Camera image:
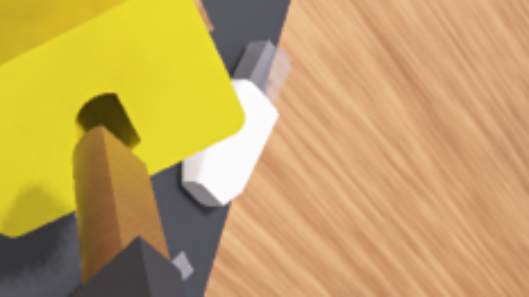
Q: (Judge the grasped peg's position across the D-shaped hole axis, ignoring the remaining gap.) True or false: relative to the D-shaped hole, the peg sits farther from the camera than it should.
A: False
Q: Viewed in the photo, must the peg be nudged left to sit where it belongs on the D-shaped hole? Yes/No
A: No
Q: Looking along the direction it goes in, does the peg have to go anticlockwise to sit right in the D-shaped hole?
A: No
